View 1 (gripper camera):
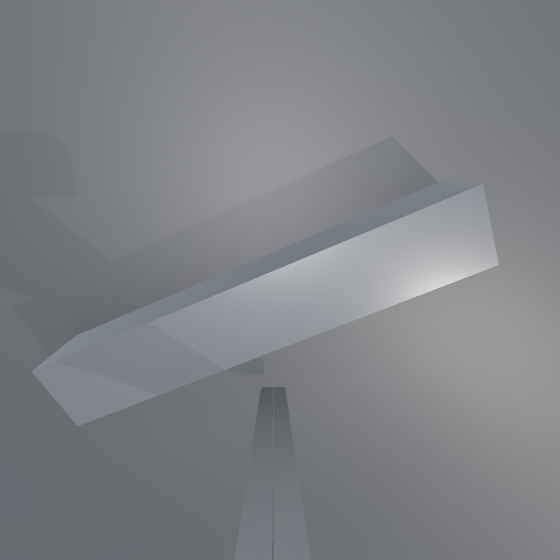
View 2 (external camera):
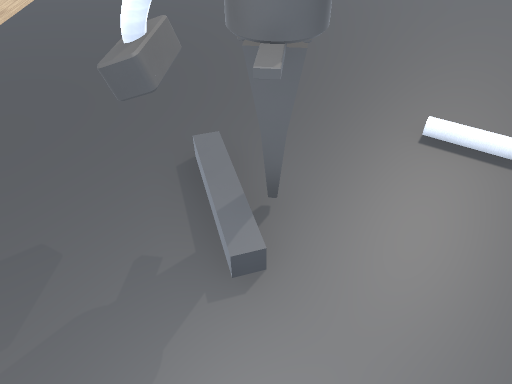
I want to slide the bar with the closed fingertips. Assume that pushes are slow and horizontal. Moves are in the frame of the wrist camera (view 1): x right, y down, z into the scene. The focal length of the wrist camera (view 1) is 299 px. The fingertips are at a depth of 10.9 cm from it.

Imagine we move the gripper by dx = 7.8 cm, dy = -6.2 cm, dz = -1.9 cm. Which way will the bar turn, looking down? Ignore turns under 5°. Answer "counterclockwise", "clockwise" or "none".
none

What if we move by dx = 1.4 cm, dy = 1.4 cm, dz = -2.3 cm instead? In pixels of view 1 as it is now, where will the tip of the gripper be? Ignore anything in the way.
(320, 470)
